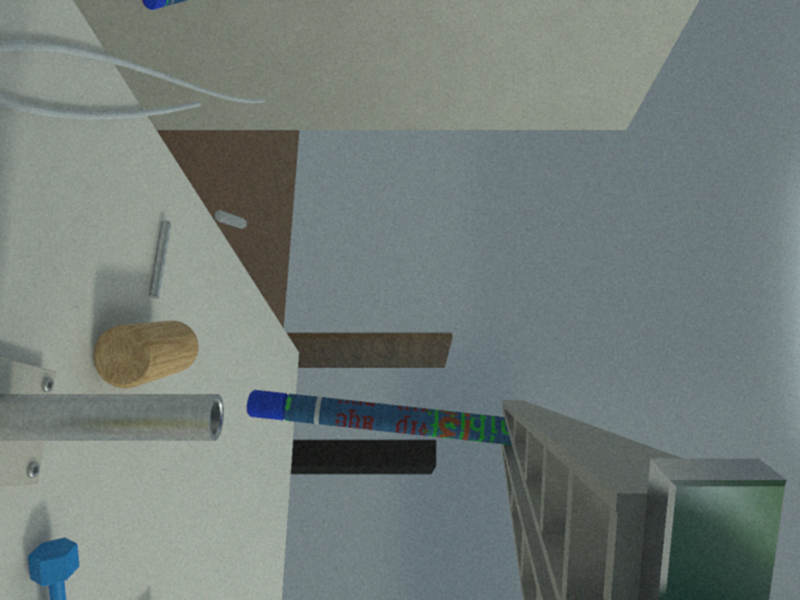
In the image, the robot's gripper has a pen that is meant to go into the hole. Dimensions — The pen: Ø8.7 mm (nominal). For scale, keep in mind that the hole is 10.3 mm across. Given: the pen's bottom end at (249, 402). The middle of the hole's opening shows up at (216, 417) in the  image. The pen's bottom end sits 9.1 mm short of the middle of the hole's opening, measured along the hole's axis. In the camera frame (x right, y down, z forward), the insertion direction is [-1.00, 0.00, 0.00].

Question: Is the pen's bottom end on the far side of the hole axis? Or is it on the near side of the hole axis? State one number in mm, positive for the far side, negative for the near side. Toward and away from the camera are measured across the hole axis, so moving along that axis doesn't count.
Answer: 3.1

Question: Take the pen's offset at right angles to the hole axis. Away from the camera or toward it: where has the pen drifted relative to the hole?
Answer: Away from it

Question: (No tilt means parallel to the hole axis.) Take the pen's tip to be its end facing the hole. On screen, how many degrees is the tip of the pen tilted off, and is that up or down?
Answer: 6°, up

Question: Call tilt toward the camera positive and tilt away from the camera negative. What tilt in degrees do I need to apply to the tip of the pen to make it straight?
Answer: -2°

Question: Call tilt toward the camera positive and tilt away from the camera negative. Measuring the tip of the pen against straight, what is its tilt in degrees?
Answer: +2°

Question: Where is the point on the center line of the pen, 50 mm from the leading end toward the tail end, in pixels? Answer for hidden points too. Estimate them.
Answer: (406, 420)

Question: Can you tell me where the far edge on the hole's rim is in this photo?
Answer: (221, 416)

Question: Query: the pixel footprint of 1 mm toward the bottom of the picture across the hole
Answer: 3.3

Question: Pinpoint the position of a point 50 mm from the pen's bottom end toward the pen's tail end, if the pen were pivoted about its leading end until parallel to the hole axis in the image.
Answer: (407, 402)
